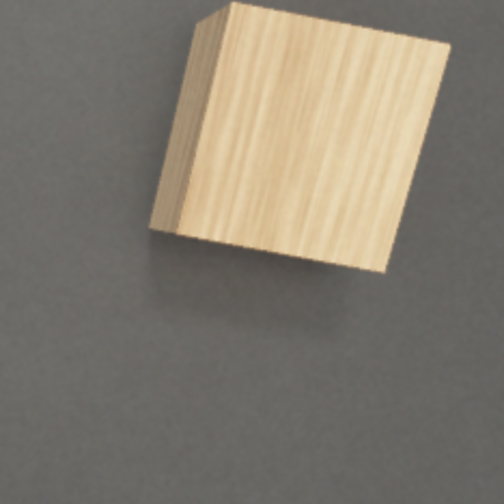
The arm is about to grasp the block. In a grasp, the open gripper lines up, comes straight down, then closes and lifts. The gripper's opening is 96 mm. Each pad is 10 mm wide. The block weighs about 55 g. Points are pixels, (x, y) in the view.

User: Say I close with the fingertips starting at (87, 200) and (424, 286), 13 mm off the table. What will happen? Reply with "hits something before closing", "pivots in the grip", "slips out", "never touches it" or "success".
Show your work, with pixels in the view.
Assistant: Way in: clear.
The fingers overlap it by 17 mm from their tips.
Width at the pads: 54 mm
Once gripped, the pads press on it head-on.
Weight: about 55 g
Center of mass: (287, 144), 27 mm horizontally from the middle of where it's gripped
The pads can hold that.
Answer: success
